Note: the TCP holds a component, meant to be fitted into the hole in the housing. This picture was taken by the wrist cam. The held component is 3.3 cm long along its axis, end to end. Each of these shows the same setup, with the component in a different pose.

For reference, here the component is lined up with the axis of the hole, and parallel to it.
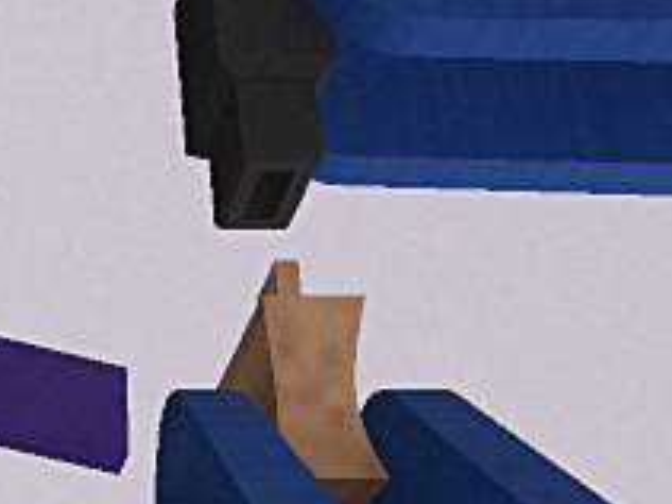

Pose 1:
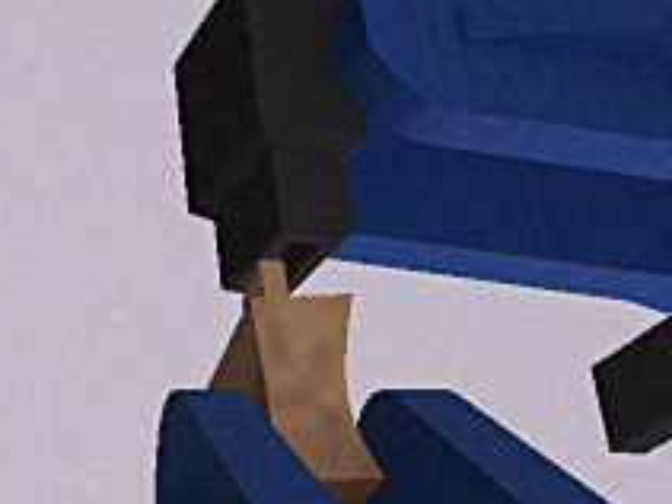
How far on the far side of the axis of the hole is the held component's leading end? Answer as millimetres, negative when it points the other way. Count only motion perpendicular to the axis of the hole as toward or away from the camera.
-3.6
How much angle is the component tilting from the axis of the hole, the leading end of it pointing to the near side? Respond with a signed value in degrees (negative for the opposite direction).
+0.9
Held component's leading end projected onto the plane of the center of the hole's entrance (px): x=258, y=247
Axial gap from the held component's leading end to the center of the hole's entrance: 2.7 mm

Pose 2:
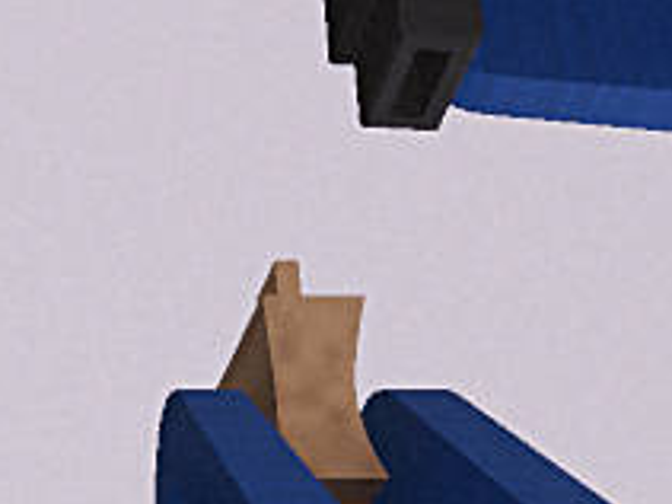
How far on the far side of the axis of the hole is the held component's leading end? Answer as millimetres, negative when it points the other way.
+5.2
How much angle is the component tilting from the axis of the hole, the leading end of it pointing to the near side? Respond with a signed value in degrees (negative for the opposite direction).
+8.3
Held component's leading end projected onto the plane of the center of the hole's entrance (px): x=269, y=152
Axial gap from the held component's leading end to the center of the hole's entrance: 12.3 mm

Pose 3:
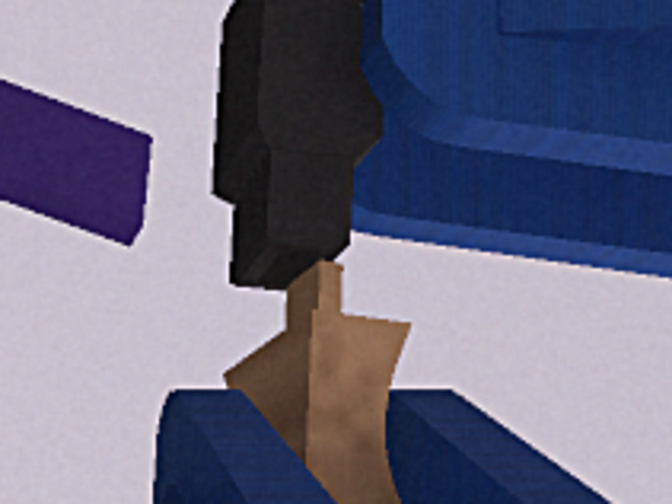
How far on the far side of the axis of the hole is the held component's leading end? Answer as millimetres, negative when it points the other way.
+0.7
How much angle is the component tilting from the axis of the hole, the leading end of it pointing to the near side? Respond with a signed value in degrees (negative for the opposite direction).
-0.1
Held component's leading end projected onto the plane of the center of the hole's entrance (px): x=314, y=272
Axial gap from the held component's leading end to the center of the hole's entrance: 0.2 mm

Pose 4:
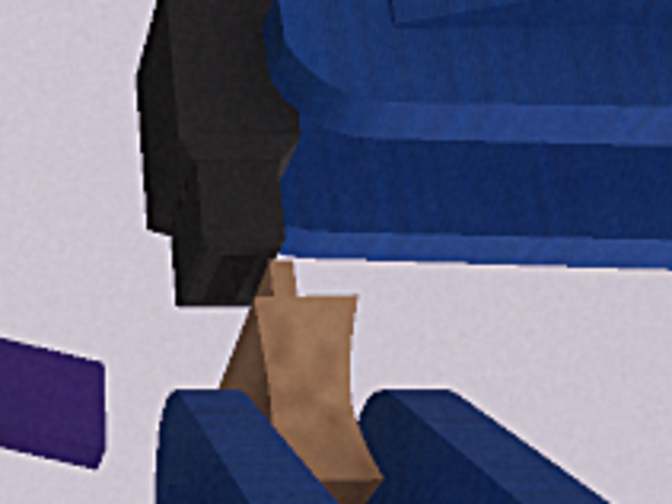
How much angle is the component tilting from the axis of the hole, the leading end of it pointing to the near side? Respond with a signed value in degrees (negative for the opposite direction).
+0.4
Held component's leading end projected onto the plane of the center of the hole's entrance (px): x=273, y=277
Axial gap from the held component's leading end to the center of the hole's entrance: 0.2 mm
